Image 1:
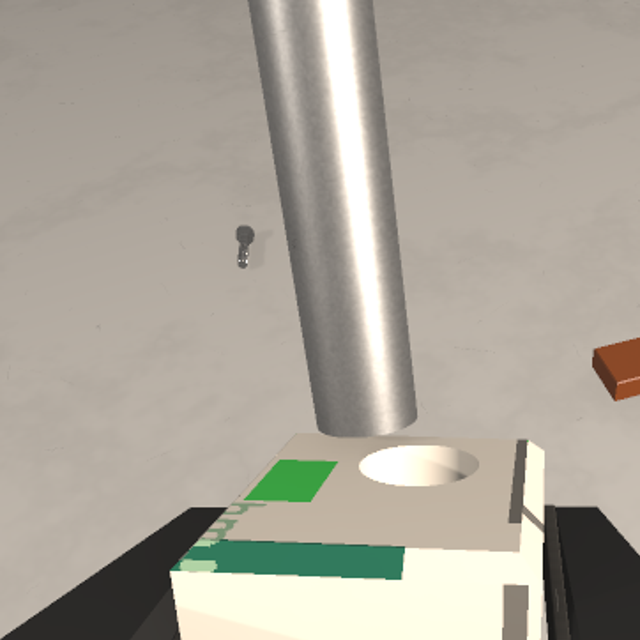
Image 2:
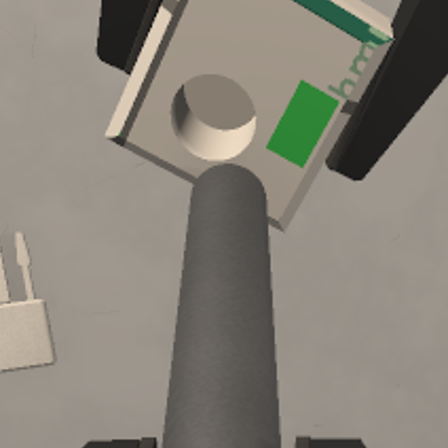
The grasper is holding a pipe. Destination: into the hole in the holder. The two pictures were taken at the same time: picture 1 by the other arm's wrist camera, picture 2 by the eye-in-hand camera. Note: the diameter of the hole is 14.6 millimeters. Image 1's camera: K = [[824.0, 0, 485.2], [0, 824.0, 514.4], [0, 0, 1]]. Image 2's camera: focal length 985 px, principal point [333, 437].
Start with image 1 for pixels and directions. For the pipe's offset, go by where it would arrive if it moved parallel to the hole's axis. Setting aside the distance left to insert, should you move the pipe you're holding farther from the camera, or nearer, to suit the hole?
Nearer
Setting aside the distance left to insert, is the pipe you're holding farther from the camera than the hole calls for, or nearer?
Farther
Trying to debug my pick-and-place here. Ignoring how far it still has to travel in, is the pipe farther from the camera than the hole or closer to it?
Farther
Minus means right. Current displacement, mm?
6.3 mm
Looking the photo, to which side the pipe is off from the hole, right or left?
Left
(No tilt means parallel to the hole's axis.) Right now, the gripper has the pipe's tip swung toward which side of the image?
Right
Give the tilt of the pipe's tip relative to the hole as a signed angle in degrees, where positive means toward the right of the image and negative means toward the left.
+5°
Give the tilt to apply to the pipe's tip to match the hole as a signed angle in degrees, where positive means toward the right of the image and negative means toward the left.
-5°
